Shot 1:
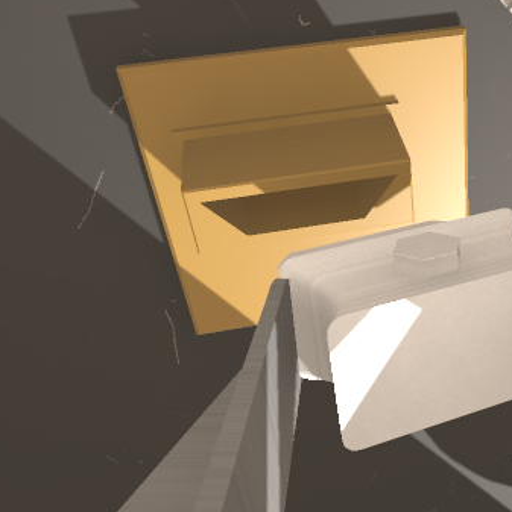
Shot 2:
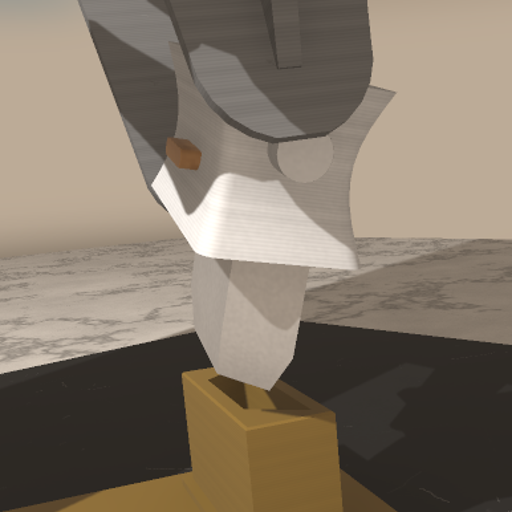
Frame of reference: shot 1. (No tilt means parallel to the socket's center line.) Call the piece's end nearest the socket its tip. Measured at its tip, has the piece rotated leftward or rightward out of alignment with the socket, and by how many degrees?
Leftward, 14.5°
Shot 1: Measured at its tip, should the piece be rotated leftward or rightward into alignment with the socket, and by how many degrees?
Rightward, 14.5°
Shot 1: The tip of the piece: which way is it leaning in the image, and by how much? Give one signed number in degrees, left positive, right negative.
14.5°
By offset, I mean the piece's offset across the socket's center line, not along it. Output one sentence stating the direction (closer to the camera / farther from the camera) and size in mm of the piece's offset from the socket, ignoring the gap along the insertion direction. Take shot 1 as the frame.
The piece is 6.9 mm farther from the camera.
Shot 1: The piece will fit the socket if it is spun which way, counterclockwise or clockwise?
counterclockwise
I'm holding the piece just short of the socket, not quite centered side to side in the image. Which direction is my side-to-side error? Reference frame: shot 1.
Rightward.
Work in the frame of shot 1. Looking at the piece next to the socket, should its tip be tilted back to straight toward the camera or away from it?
Its tip should be tilted back toward the camera.
